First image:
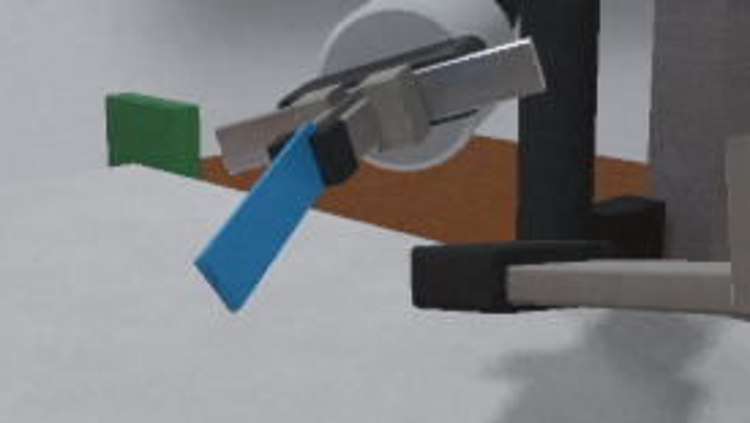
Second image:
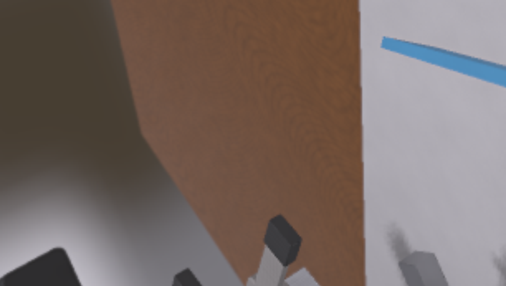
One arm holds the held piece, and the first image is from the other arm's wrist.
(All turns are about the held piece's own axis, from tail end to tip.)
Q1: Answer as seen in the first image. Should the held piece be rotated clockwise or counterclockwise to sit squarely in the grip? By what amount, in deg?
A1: Clockwise, 15.6°
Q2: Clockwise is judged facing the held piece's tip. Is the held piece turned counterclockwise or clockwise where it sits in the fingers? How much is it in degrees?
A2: Counterclockwise, 15.6°
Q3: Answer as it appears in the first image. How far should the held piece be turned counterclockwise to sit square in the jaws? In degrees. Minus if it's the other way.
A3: -15.6
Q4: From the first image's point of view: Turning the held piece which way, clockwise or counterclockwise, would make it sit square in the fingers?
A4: Clockwise
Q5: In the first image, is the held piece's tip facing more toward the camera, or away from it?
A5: Toward
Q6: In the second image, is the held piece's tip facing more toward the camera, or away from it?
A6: Away
